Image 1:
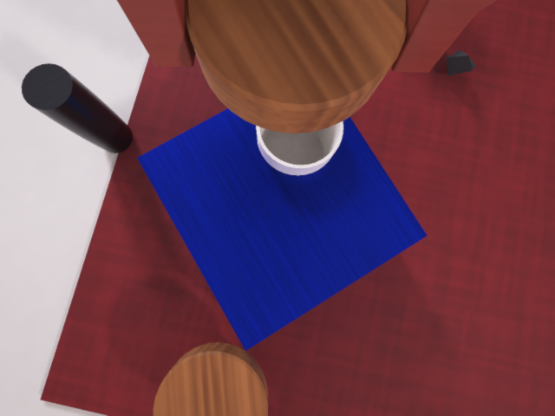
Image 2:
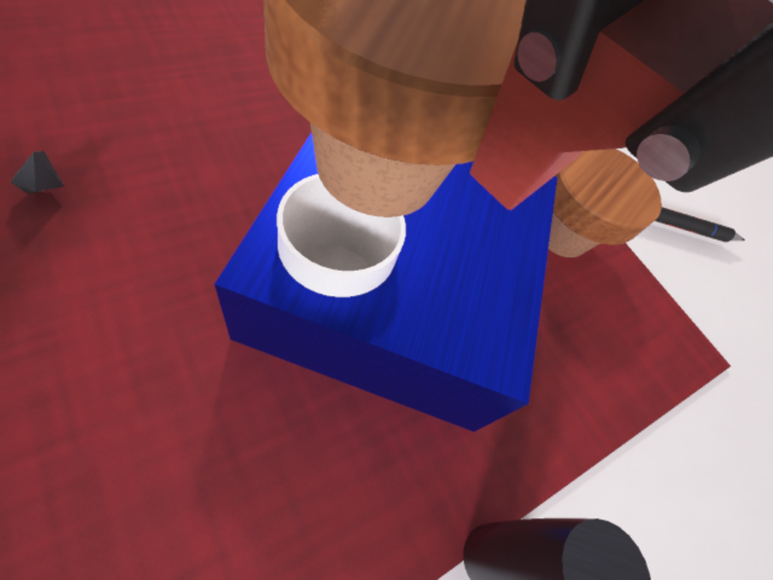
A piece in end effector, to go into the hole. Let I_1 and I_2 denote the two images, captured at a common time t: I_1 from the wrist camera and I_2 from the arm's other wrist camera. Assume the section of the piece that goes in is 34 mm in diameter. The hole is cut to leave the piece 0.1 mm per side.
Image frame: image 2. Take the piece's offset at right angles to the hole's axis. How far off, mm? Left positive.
-5.6 mm
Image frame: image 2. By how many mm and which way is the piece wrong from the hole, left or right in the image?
5.6 mm right
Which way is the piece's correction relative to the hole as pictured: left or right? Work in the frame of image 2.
Left
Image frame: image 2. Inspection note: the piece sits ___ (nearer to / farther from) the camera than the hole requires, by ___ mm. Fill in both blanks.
Nearer to, 4.9 mm
